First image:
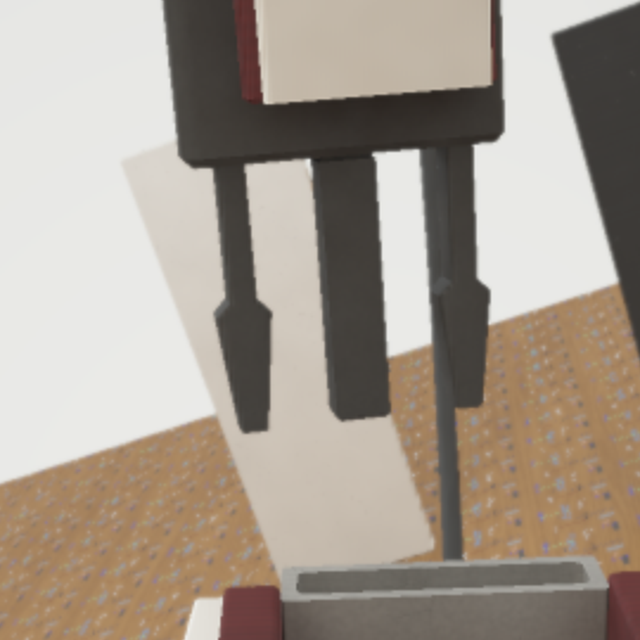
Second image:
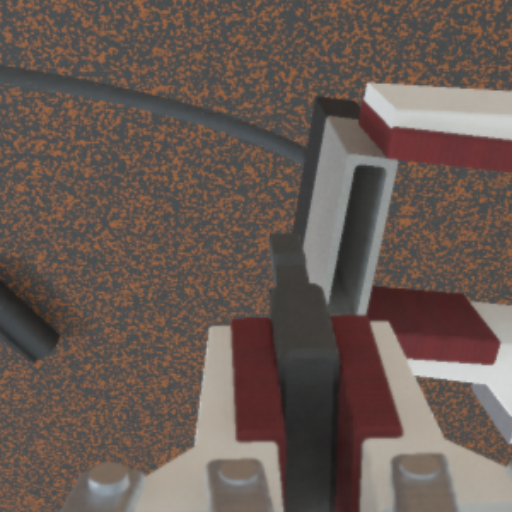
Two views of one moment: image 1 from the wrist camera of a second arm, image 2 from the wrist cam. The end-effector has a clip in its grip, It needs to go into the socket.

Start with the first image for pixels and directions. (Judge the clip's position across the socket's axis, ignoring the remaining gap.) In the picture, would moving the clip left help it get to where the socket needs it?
No

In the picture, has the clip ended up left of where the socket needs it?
Yes

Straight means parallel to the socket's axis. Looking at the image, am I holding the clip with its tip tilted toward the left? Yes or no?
No

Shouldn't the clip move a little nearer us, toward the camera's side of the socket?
Yes
